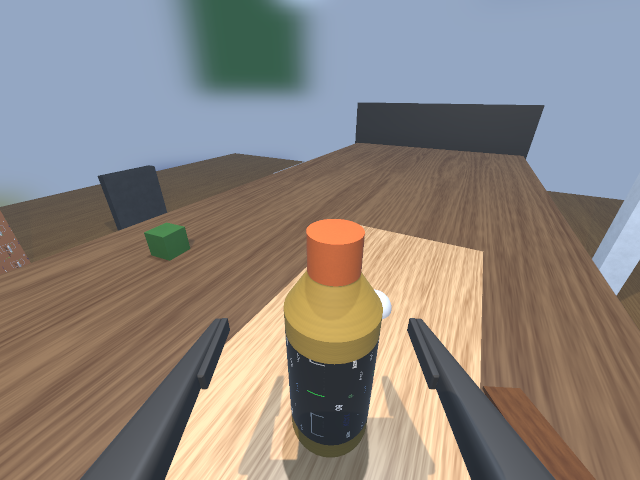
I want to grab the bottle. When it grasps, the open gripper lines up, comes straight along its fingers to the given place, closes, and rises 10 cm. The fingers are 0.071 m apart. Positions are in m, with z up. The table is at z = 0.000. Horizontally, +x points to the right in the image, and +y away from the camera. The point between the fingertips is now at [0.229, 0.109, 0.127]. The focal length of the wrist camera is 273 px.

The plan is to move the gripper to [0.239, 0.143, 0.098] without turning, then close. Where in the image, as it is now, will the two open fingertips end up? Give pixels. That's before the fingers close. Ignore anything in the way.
[273, 317] and [401, 317]

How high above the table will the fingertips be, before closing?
0.098 m

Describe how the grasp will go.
It's held firmly, and lifts cleanly.
